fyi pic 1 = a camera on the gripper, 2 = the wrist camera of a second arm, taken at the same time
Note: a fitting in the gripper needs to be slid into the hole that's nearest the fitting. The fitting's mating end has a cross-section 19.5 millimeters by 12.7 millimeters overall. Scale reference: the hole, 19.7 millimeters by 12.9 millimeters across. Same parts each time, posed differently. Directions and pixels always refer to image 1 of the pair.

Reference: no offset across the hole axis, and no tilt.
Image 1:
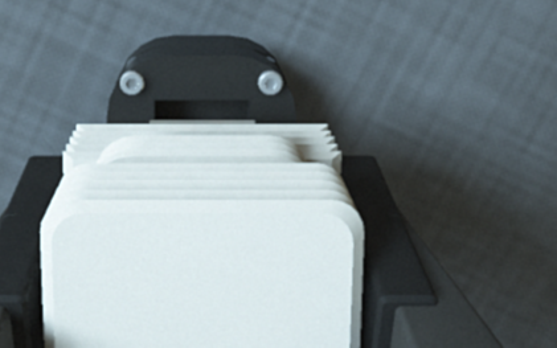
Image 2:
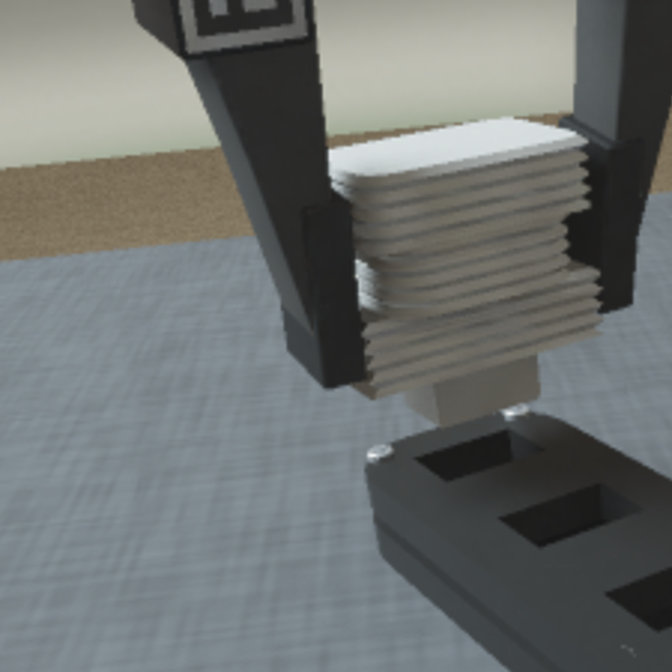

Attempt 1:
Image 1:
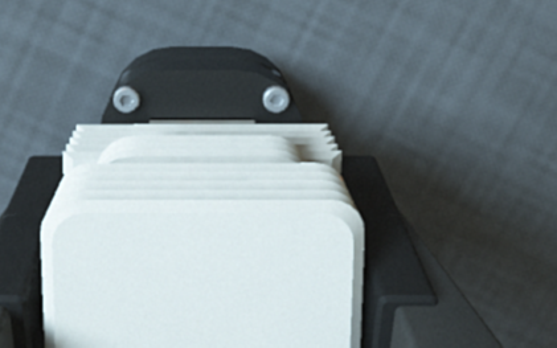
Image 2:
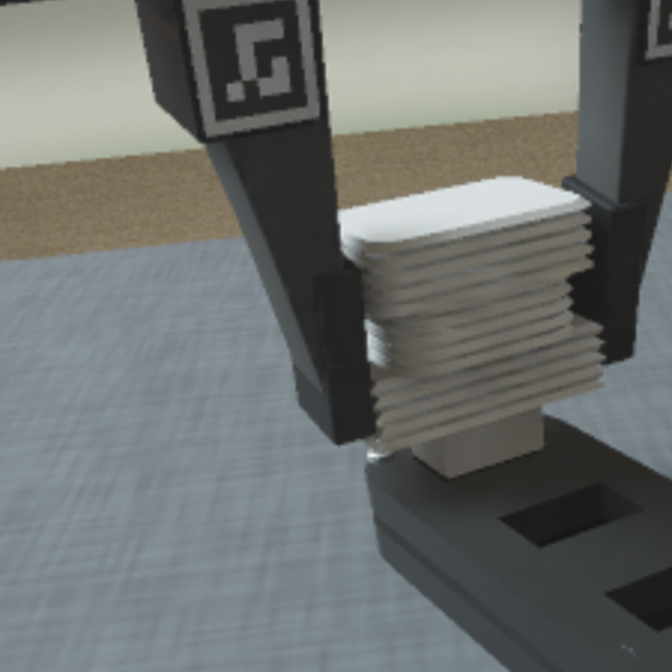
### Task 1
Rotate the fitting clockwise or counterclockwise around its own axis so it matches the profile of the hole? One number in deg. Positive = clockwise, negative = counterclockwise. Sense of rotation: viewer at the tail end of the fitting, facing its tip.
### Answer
0
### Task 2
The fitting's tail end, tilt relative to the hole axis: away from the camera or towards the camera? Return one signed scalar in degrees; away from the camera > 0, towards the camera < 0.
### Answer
0
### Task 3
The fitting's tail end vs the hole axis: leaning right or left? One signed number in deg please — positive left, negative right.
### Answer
0
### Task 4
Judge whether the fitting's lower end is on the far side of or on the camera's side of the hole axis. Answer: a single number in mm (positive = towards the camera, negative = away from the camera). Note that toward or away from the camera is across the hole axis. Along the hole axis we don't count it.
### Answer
0
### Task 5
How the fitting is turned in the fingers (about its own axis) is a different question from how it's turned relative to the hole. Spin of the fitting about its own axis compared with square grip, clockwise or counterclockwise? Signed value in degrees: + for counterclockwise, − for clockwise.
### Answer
0
